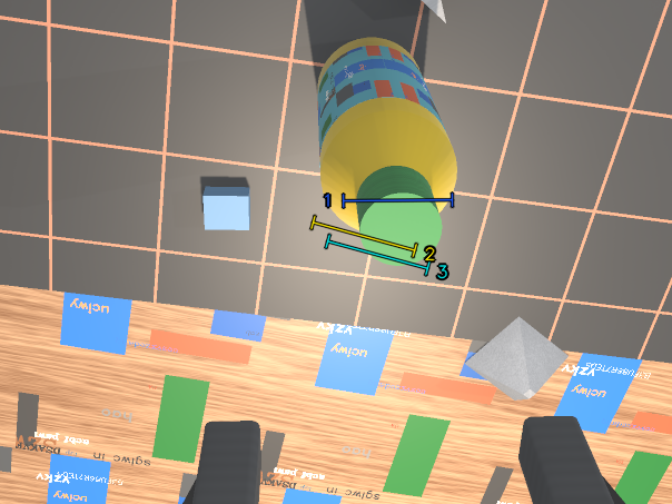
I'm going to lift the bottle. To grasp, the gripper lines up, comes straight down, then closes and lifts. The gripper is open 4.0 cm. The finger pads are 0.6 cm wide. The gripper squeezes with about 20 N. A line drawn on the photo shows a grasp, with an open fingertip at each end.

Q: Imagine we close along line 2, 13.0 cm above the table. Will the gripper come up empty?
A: Yes
